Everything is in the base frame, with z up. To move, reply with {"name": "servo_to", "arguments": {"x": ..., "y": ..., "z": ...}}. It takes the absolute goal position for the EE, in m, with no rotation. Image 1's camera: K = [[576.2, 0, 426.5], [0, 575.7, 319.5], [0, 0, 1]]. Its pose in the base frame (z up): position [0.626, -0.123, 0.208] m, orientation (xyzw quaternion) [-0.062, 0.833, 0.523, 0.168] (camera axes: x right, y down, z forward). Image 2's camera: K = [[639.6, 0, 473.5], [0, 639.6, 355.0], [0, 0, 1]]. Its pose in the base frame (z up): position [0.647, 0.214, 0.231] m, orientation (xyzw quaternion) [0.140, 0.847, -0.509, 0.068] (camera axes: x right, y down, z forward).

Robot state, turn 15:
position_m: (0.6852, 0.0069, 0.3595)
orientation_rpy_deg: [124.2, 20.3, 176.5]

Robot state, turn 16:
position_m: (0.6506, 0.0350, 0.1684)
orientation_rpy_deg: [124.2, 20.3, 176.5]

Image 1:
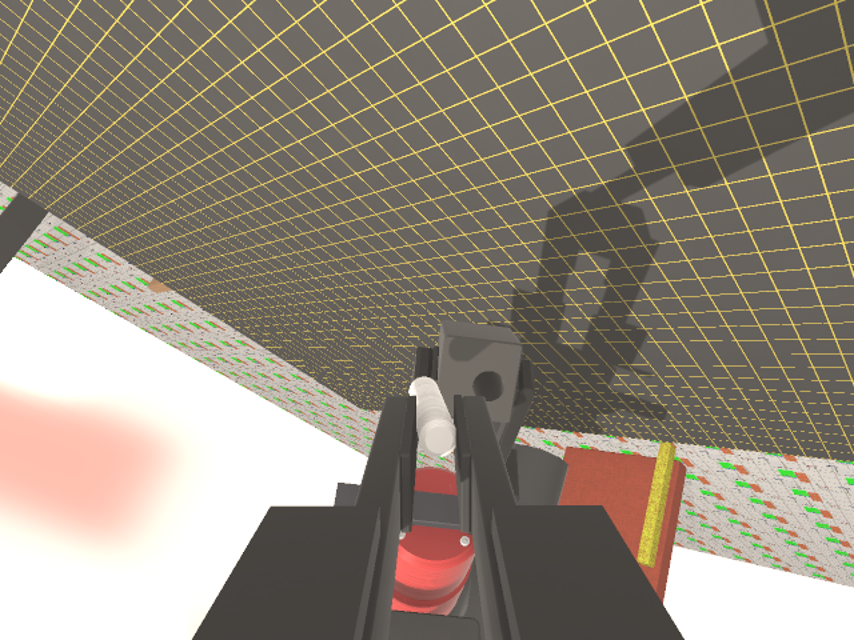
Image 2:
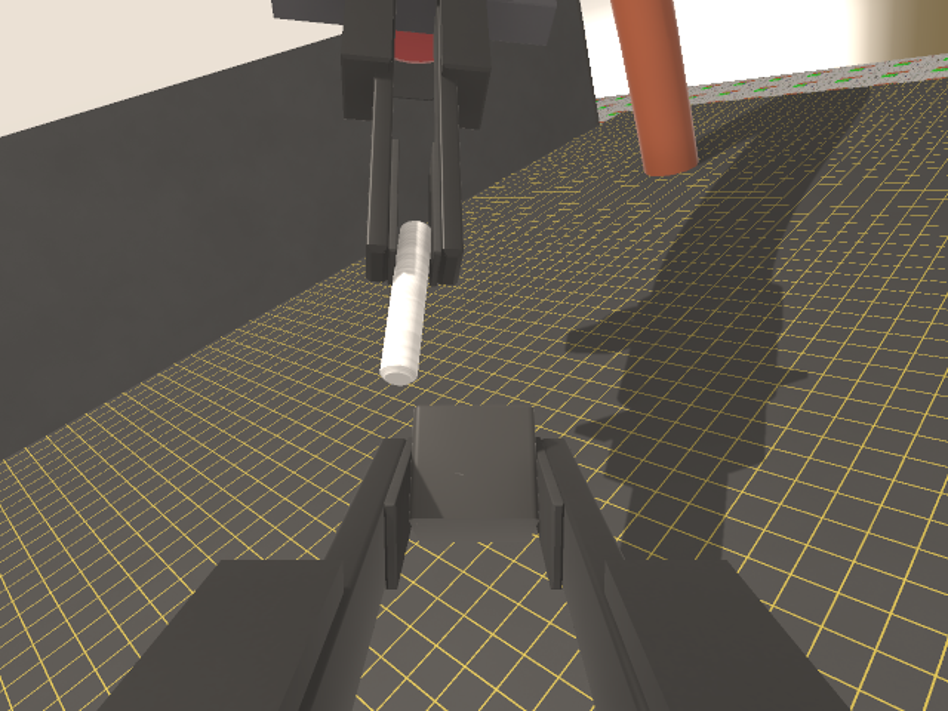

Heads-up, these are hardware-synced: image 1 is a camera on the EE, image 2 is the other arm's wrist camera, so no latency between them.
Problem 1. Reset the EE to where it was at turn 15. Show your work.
Now at (0.6506, 0.0350, 0.1684)
Move by (0.0346, -0.0281, 0.1911)
x: 0.6506 + 0.0346 = 0.6852
y: 0.0350 - 0.0281 = 0.0069
z: 0.1684 + 0.1911 = 0.3595
Final answer: {"name": "servo_to", "arguments": {"x": 0.6852, "y": 0.0069, "z": 0.3595}}
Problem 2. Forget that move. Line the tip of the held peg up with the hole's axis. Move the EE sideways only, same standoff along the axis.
{"name": "servo_to", "arguments": {"x": 0.6276, "y": 0.0389, "z": 0.1620}}
